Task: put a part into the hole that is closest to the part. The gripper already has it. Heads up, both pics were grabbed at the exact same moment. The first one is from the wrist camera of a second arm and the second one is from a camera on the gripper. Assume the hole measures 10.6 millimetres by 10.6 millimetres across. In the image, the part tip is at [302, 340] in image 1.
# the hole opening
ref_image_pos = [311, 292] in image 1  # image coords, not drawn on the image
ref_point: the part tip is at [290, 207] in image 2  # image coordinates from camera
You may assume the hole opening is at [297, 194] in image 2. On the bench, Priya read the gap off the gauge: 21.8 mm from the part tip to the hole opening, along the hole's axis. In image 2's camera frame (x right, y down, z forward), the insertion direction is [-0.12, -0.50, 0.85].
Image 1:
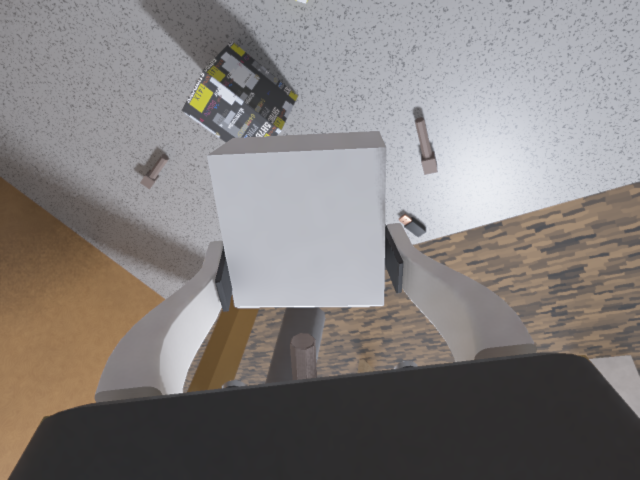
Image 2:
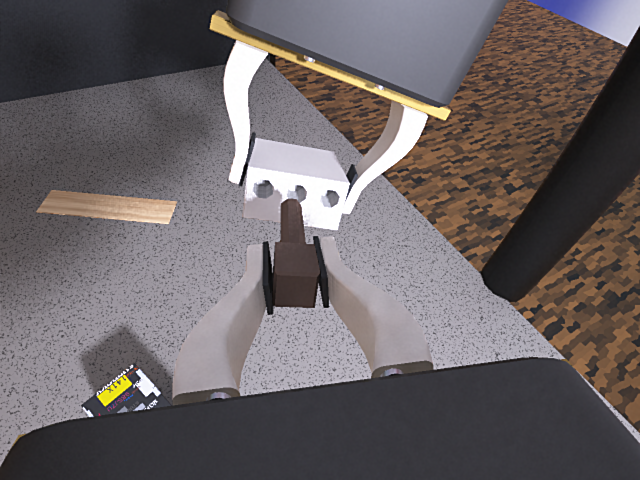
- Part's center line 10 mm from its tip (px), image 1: [303, 359]
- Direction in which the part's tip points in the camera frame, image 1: [-0.03, -0.90, -0.43]
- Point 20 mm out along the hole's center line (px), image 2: [300, 210]
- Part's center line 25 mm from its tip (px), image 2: [292, 233]
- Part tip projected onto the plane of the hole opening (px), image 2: [288, 189]
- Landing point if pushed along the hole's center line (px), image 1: [298, 295]
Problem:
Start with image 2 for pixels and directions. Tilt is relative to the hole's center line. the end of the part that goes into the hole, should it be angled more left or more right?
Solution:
left
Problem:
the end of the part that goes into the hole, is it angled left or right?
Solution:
right
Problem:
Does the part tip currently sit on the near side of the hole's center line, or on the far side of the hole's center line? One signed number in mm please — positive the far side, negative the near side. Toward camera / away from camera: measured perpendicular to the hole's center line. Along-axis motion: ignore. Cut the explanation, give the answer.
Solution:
-3.1
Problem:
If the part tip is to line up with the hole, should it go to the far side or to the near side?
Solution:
Far side
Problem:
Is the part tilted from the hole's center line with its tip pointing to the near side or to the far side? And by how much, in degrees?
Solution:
0°
